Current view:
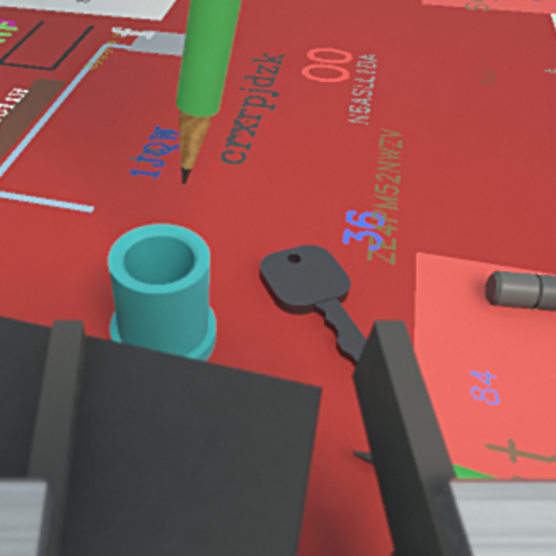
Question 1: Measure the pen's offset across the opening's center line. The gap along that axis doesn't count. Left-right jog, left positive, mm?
6.1 mm
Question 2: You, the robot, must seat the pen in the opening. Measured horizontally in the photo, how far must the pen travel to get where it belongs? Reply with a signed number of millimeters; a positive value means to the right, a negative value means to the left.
-6.1 mm
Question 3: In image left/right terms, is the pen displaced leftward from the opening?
No
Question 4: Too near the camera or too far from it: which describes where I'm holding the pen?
Too far from it.
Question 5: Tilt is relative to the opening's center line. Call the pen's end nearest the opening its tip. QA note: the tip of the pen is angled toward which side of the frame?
Left
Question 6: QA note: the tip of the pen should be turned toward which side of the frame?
Right
